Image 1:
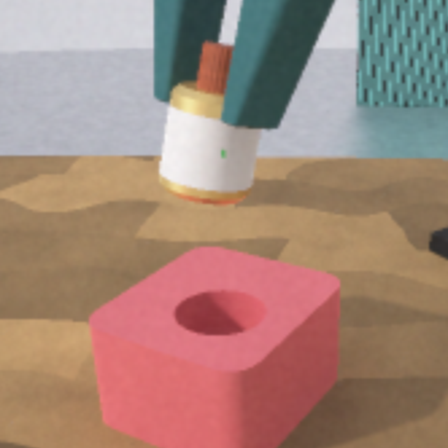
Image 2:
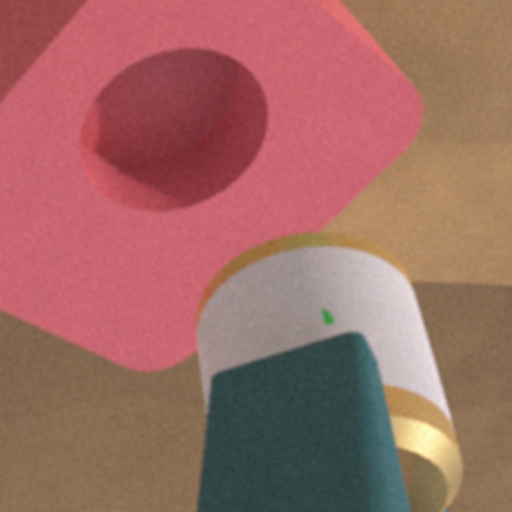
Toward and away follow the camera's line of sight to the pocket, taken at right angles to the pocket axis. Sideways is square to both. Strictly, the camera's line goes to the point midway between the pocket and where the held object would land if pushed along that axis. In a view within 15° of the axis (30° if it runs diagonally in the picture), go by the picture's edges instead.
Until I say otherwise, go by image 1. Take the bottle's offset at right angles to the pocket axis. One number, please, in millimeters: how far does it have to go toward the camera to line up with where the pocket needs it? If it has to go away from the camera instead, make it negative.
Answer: -2.4 mm

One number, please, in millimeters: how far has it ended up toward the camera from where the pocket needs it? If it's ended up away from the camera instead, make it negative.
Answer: +2.4 mm

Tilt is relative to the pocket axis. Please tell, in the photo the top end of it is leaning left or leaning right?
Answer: right

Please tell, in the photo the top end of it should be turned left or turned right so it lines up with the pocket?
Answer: left

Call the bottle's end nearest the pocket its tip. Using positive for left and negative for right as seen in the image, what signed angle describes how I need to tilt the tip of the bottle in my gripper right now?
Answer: -11.0°

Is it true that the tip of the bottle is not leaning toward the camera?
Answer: No

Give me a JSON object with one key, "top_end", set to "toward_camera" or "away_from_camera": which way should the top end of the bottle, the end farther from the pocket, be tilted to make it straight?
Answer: {"top_end": "toward_camera"}

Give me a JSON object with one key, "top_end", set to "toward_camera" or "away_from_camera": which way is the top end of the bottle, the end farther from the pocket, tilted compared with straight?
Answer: {"top_end": "away_from_camera"}

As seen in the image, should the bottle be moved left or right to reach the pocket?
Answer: Right

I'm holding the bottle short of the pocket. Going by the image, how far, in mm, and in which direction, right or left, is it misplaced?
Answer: 3.3 mm, left
